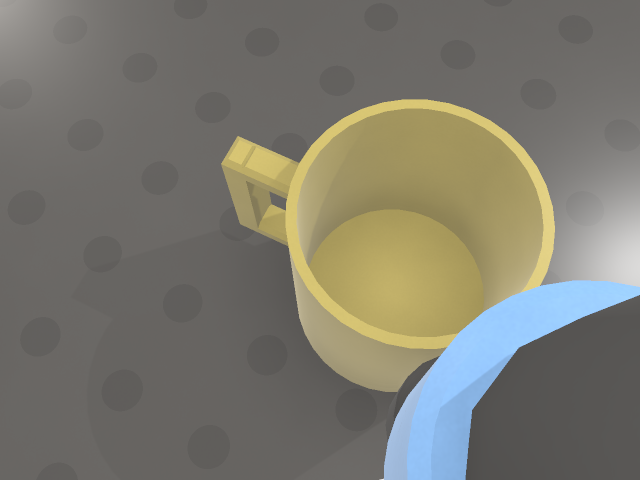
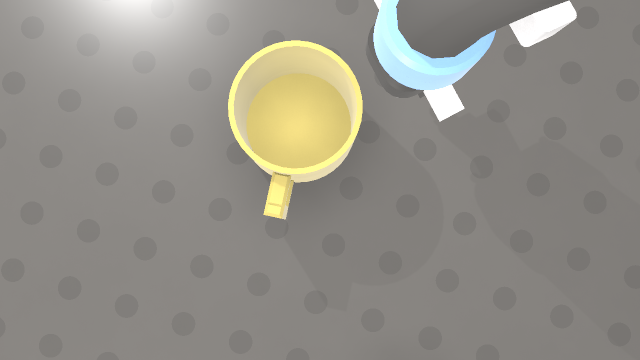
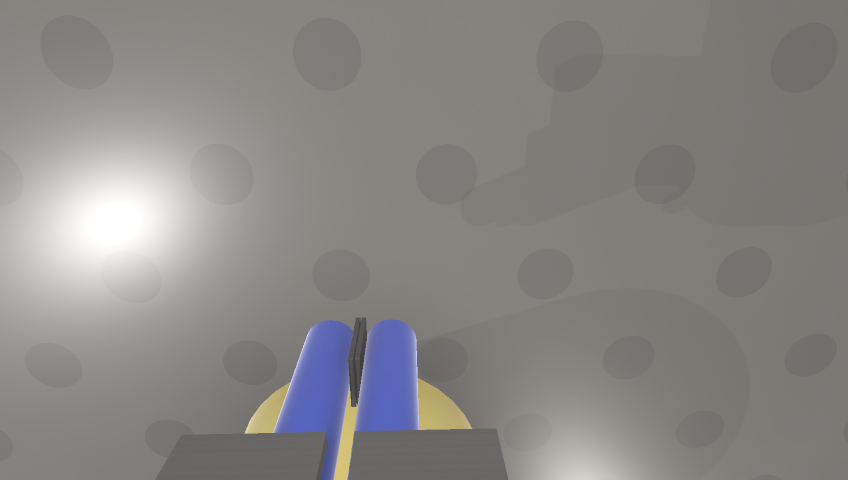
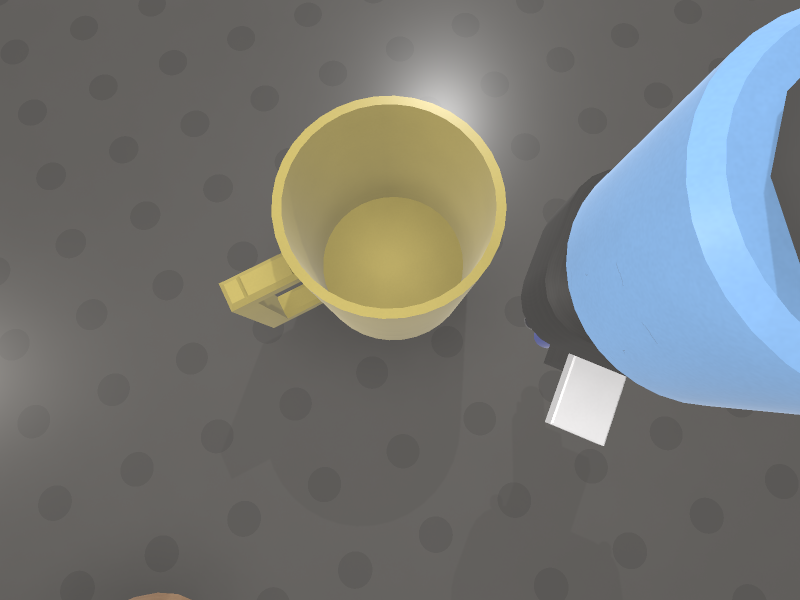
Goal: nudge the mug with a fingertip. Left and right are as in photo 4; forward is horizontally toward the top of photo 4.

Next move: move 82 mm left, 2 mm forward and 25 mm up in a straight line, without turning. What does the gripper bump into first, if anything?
The mug
